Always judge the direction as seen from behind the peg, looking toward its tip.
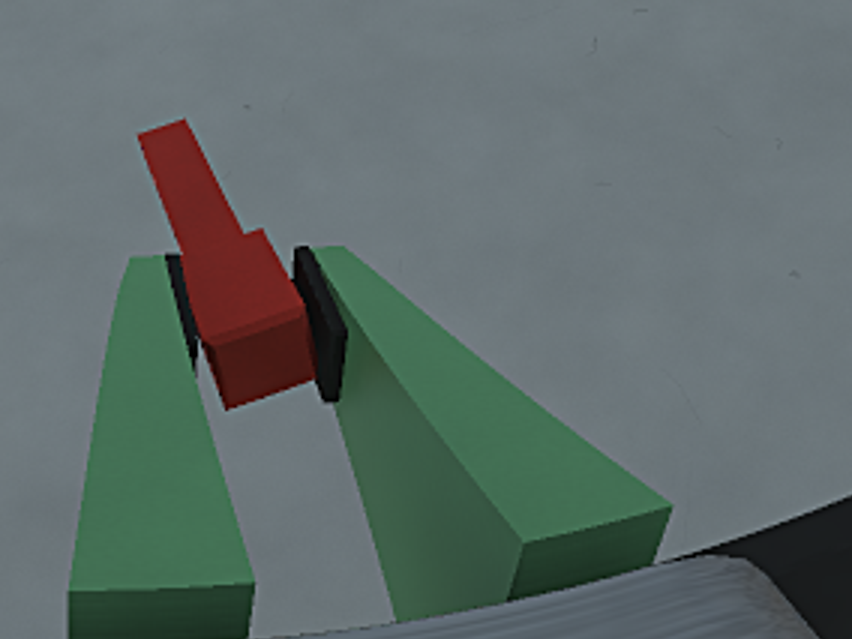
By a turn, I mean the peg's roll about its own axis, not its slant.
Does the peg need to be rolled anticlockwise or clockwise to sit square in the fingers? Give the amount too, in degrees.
16° clockwise
